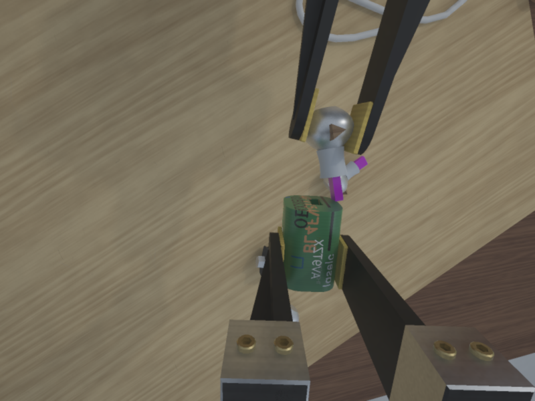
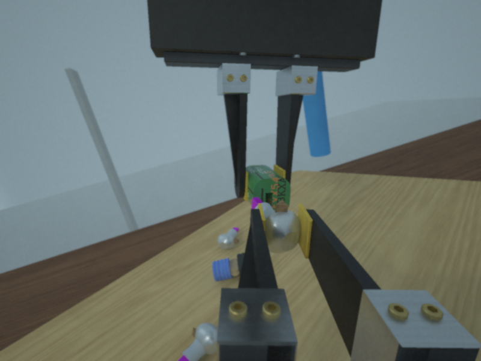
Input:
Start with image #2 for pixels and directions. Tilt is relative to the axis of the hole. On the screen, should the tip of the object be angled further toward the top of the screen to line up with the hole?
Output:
No
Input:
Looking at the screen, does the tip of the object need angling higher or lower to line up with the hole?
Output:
Lower
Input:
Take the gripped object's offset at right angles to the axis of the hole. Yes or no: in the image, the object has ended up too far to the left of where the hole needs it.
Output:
Yes
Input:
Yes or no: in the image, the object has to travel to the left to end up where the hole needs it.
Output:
No
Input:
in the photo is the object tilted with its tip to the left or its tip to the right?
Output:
left
